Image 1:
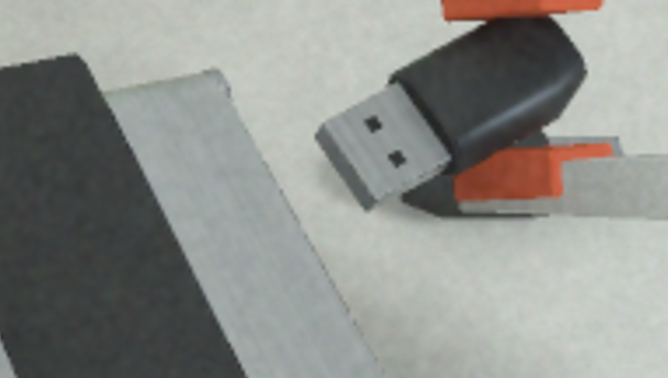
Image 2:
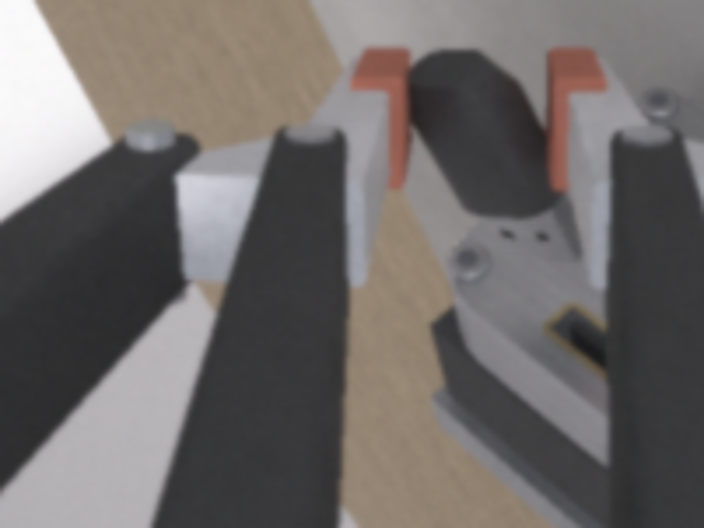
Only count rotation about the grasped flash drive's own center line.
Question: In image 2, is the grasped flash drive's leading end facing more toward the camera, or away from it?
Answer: away
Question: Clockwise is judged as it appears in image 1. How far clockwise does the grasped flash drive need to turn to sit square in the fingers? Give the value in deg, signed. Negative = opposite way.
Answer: 24.0
